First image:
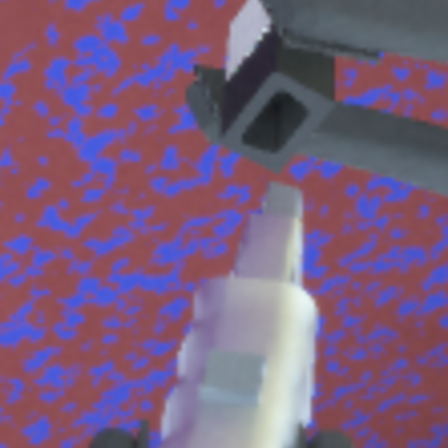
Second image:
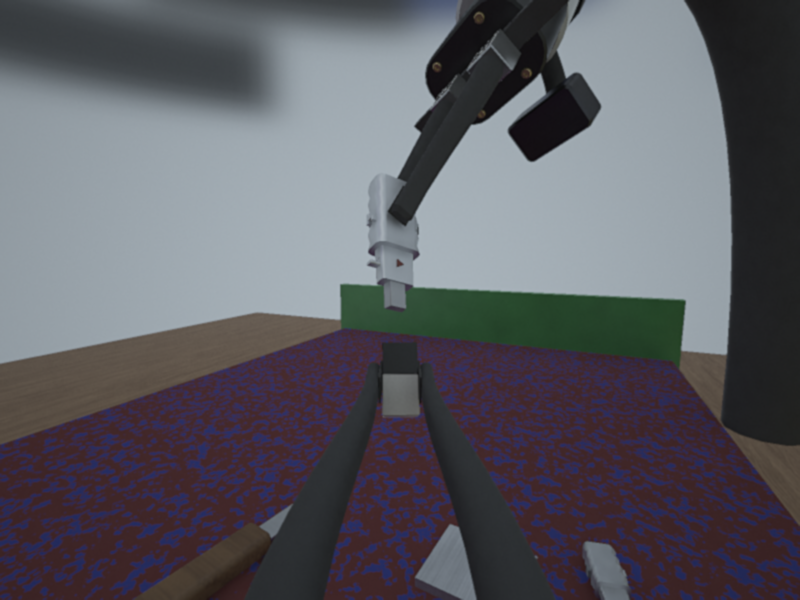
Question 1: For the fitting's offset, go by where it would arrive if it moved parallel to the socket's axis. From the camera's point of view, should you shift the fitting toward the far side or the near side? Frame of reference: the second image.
The far side
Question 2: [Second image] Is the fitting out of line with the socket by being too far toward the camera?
Yes
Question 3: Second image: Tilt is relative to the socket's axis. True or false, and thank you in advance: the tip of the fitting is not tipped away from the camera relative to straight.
True
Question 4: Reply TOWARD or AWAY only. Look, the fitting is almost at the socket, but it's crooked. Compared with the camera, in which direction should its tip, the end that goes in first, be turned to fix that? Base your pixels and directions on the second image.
AWAY
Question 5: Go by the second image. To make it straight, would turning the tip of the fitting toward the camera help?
No
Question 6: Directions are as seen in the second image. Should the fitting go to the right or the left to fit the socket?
It should go to the right.
